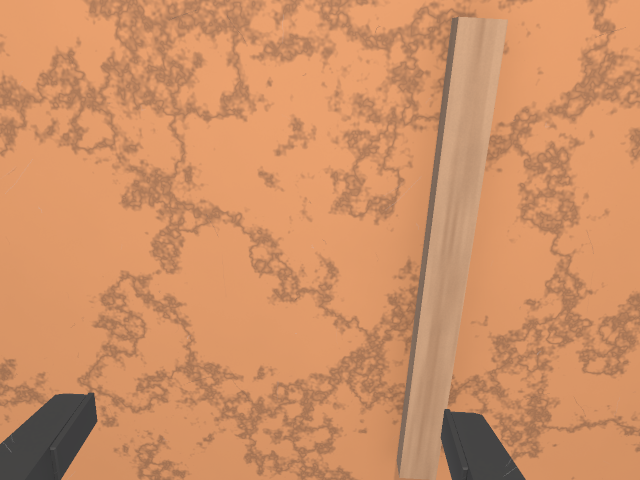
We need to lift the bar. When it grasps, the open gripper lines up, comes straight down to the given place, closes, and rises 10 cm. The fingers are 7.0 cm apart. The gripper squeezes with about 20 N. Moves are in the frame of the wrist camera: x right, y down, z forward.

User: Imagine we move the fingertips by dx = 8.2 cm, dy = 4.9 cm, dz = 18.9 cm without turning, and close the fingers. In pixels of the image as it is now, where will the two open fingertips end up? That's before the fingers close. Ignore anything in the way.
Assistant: (387, 392) and (516, 398)

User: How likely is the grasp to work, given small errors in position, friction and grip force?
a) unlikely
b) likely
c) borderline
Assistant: b

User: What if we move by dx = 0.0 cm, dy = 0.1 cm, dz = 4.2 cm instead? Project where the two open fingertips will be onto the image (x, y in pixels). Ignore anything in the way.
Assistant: (156, 366) and (408, 377)

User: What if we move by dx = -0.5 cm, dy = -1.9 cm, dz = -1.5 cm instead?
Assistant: (32, 323) and (432, 342)

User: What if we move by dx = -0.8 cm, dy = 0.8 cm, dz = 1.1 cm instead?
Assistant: (79, 428) and (395, 443)
